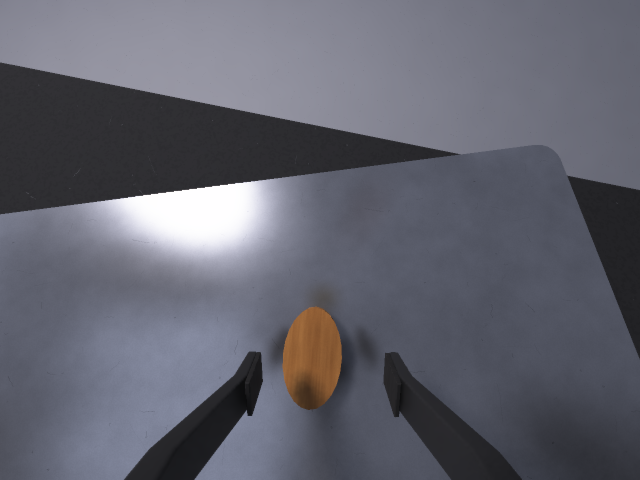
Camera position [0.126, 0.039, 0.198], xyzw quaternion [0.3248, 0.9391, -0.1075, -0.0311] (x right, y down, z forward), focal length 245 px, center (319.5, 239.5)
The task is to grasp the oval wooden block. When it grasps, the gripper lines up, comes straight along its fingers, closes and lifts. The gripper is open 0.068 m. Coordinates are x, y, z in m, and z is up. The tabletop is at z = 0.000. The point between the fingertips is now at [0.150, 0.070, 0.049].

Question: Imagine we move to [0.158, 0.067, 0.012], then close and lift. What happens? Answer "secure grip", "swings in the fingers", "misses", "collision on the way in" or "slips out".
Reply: secure grip

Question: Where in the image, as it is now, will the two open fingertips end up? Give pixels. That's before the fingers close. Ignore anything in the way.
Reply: [263, 355] and [360, 355]
